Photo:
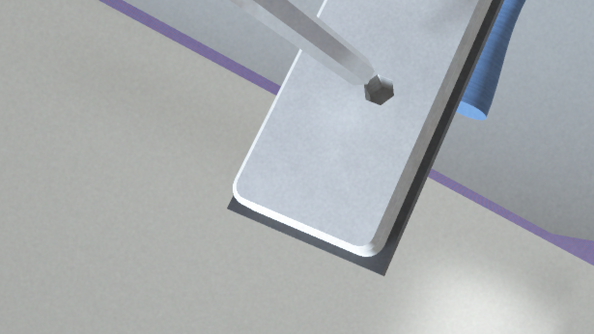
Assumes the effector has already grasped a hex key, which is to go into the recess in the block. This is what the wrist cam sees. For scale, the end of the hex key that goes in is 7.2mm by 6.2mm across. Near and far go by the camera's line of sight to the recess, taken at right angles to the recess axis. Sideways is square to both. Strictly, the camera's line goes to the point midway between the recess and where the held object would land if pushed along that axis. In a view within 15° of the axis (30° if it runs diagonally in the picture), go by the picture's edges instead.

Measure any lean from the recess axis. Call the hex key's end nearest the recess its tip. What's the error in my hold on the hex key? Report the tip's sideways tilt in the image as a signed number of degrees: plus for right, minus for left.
12°

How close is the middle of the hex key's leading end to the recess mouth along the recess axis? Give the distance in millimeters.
7 mm

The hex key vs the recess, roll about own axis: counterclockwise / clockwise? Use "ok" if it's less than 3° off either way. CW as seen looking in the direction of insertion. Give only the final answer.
Counterclockwise

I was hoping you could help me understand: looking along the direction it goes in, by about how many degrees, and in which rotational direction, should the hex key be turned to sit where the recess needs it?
23° clockwise

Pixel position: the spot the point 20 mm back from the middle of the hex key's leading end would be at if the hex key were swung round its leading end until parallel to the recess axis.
(343, 37)

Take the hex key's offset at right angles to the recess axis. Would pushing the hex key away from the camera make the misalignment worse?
Yes

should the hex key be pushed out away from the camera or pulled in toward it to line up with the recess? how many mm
pulled in toward the camera, 3 mm

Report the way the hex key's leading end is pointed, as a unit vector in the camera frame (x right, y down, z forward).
[0.25, 0.18, 0.95]

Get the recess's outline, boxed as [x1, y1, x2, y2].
[364, 75, 393, 104]

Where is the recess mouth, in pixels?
(378, 89)

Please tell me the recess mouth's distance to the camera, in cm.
17.3 cm

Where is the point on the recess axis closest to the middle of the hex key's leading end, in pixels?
(374, 80)

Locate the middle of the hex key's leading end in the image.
(361, 72)

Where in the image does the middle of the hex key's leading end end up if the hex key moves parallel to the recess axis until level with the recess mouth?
(366, 82)

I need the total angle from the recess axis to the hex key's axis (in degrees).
12
